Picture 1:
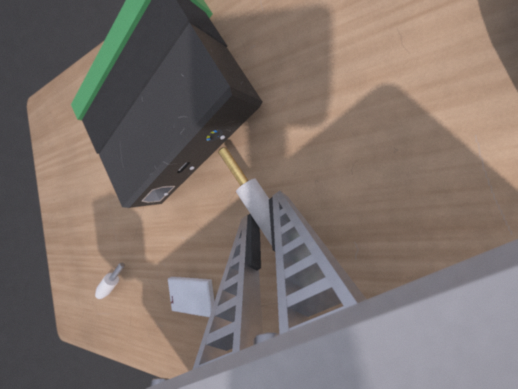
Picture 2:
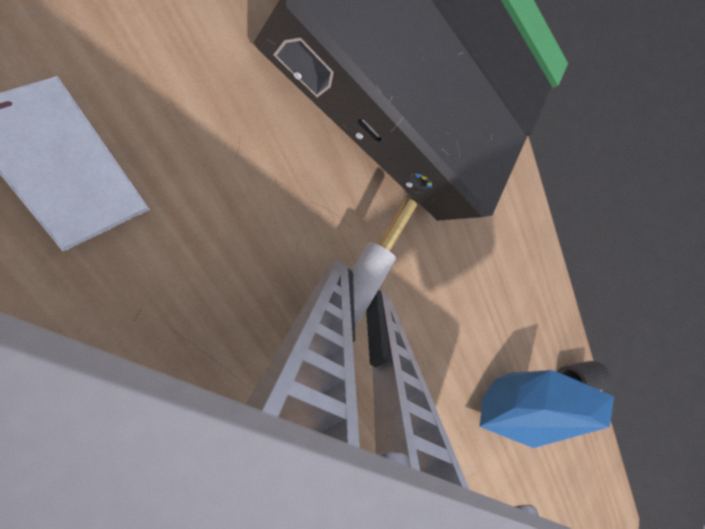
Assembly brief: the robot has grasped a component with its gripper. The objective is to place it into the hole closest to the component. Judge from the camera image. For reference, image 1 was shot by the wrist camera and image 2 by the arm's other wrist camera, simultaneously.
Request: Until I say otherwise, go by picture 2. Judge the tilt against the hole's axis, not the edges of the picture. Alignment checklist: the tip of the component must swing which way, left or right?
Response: left
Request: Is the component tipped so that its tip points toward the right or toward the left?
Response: Its tip points toward the right.
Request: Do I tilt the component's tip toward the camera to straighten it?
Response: No.
